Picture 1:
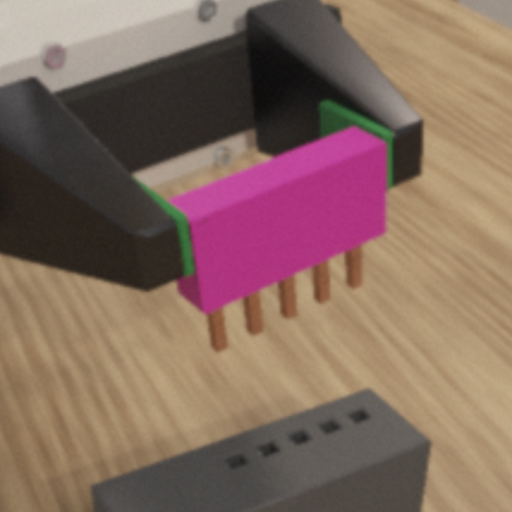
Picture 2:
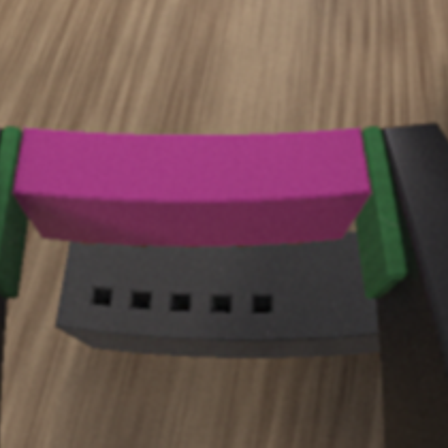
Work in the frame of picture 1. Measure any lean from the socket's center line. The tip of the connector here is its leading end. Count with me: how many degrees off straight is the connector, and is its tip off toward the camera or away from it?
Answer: 4 degrees, away from the camera.

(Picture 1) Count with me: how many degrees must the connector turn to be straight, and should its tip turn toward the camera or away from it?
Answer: 4 degrees, toward the camera.

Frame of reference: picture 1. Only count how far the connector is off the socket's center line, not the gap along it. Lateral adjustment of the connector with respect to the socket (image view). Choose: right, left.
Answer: Right

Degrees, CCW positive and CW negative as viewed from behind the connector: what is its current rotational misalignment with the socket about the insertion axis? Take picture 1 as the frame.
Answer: 4°

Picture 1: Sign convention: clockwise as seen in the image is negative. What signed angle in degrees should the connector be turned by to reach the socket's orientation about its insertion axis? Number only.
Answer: -4

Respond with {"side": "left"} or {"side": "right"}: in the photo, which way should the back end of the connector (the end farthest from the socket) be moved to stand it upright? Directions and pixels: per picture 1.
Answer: {"side": "right"}

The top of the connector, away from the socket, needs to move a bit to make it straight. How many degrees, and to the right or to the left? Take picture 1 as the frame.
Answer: 5° to the right

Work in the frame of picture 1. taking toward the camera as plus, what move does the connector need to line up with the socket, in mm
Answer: -6.1 mm
